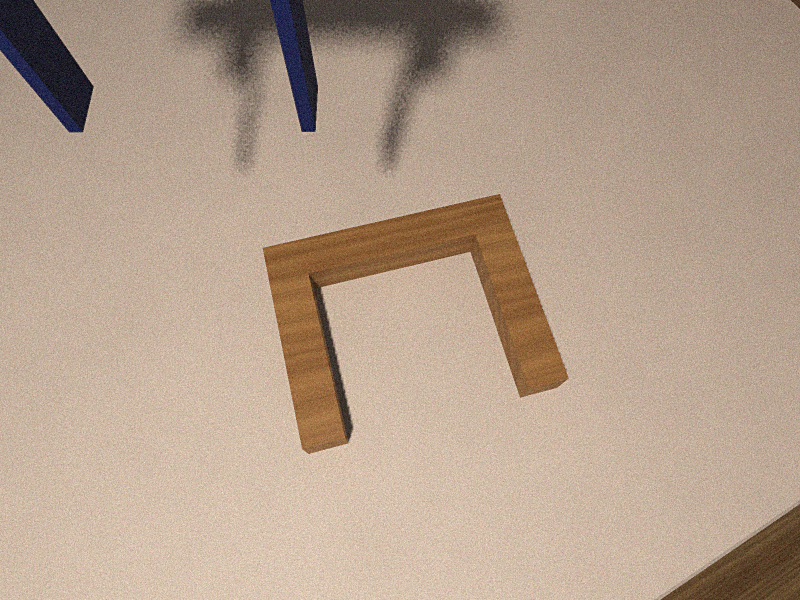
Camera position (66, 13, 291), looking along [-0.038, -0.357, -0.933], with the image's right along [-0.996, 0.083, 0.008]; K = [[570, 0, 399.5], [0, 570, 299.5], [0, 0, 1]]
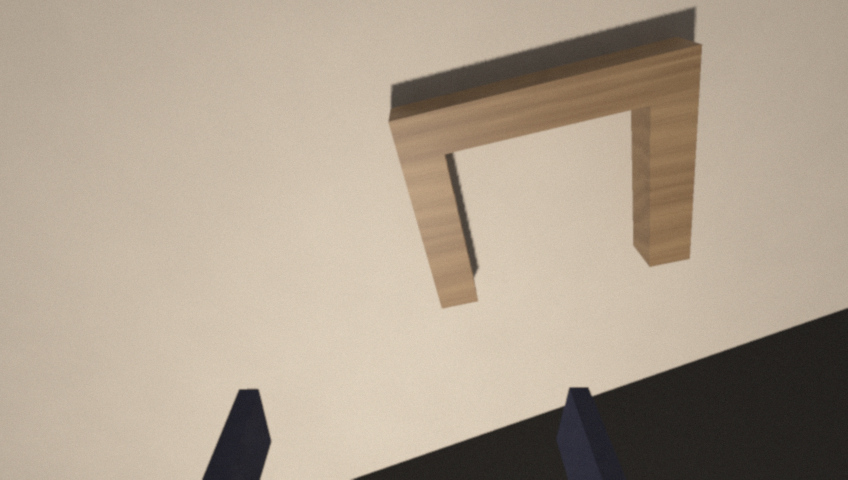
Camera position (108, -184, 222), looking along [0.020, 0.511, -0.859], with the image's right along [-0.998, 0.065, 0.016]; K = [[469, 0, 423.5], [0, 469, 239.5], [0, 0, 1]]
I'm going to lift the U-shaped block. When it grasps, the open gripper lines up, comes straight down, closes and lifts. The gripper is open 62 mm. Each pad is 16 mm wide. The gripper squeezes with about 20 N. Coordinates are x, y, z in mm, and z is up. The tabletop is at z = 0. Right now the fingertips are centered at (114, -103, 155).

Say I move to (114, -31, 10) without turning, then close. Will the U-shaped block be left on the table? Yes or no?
No

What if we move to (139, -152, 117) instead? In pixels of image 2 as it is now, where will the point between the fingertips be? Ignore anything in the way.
(289, 136)

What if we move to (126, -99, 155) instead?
(361, 427)

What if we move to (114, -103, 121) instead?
(415, 309)

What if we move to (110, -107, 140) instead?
(432, 343)
